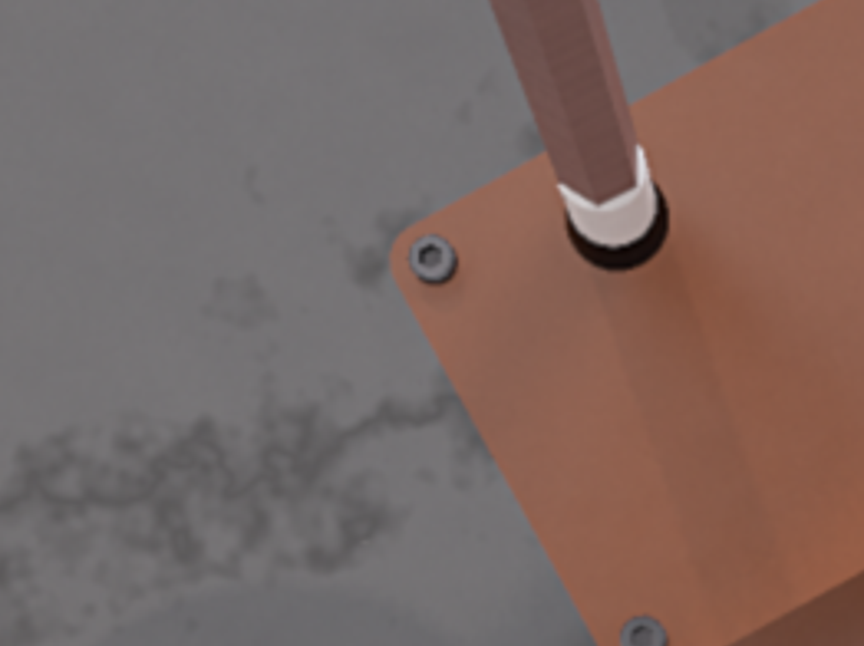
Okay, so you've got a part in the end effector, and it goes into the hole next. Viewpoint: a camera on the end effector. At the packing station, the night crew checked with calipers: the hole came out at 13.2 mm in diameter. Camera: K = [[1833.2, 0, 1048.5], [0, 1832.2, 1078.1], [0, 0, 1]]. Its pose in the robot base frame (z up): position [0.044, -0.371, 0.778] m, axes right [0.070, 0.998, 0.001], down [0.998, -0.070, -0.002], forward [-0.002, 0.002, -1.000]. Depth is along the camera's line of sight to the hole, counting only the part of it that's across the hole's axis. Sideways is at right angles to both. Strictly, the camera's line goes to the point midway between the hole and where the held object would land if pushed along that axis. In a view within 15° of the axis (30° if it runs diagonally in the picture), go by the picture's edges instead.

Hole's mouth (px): [617, 219]
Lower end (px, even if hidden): [613, 206]
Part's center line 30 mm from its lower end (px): [568, 72]
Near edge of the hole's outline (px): [640, 266]
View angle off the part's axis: 27 deg
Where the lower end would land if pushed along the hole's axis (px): [613, 207]
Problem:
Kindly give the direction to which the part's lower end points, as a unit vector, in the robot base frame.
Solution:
[0.00, -0.07, -1.00]
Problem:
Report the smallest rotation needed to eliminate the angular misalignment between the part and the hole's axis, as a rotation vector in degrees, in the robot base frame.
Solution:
[4, 0, 0]
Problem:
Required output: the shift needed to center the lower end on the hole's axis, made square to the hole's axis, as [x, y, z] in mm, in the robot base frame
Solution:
[1.5, 0.4, 0.0]
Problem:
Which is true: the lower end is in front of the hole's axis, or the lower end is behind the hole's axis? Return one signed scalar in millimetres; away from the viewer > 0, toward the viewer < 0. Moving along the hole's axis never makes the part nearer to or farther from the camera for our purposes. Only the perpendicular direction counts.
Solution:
1.5
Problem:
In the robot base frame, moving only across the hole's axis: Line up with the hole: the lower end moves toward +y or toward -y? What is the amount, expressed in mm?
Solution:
+y, 0.4 mm
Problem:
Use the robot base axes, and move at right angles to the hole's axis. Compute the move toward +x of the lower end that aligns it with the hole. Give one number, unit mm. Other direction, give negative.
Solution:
1.5
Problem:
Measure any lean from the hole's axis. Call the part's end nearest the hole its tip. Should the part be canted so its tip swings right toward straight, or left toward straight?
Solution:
Right
